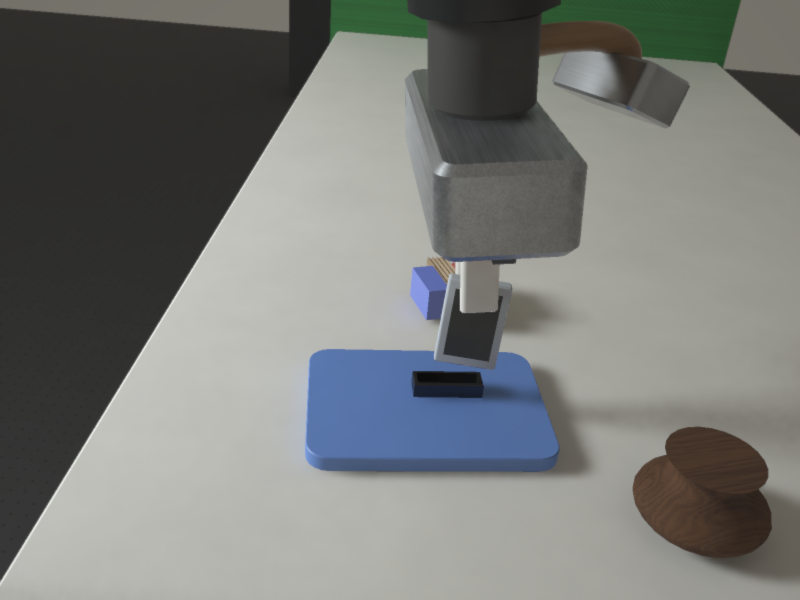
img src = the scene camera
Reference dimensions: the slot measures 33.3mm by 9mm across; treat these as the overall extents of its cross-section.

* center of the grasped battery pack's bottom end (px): (464, 363)
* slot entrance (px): (447, 377)
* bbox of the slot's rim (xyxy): [416, 372, 479, 383]
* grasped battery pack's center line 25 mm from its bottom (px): (472, 320)
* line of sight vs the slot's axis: 55°
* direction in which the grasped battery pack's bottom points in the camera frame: [-0.15, 0.91, 0.38]
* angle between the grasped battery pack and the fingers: 12°
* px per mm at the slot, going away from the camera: 1.1
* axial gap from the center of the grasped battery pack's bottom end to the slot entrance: 10.4 mm
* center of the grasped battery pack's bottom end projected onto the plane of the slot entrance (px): (461, 378)

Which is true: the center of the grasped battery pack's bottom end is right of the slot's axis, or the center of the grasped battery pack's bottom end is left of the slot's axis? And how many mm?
right, 7.5 mm

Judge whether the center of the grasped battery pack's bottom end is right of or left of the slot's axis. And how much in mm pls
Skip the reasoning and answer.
right, 7.5 mm

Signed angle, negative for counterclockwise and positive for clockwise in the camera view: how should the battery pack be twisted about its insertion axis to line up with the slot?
-8°

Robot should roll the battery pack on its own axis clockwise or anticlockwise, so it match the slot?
anticlockwise

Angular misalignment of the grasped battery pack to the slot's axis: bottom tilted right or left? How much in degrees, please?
left, 4°

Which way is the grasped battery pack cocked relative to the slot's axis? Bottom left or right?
left

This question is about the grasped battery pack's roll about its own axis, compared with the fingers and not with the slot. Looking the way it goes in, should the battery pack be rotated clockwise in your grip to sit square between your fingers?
No

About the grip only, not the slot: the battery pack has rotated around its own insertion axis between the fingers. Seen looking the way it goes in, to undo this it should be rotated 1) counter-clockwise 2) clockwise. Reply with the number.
1

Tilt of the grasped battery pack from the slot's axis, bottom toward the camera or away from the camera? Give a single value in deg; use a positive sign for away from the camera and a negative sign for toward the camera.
-8

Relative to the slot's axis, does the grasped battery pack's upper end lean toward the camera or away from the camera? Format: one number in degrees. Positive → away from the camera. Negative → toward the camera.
8
